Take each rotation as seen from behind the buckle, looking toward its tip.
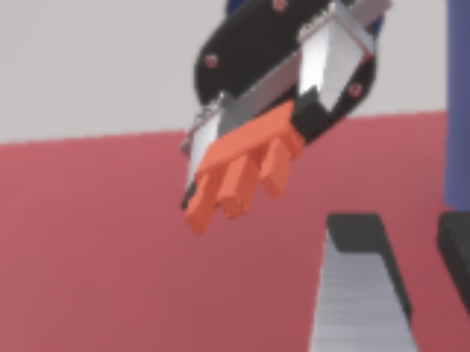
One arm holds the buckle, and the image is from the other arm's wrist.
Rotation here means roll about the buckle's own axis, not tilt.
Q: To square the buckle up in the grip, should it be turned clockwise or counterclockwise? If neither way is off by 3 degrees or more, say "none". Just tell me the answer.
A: Clockwise
